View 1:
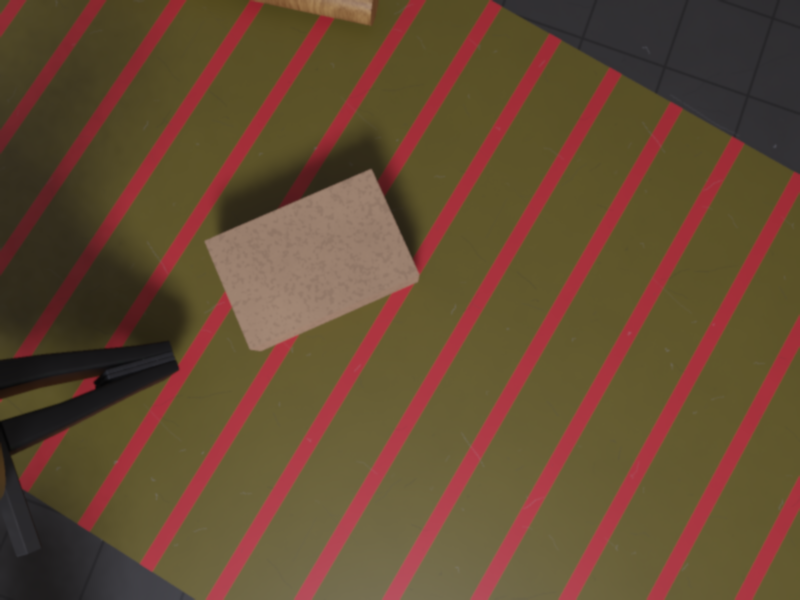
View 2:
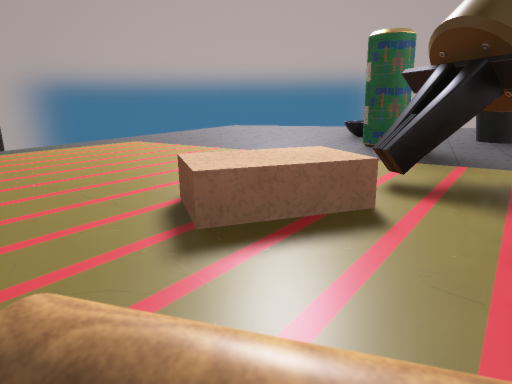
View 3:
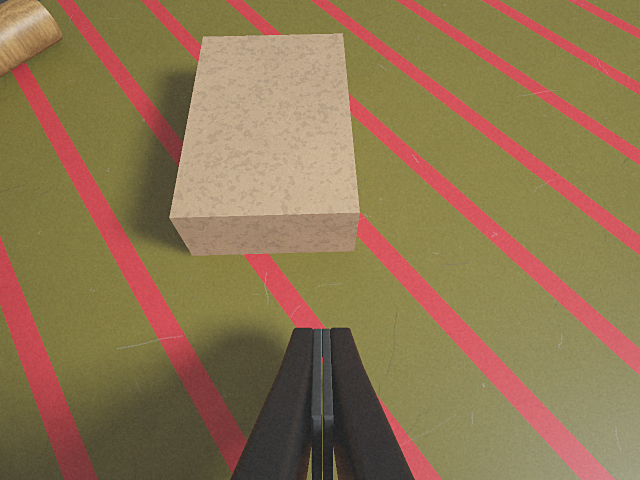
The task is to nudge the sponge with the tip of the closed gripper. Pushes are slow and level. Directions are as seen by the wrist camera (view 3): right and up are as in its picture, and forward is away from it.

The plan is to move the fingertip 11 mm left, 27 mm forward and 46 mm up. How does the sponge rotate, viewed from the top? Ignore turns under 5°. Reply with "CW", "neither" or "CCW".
neither

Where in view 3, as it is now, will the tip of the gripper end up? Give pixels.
[289, 207]

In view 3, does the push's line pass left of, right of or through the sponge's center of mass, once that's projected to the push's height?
Through it
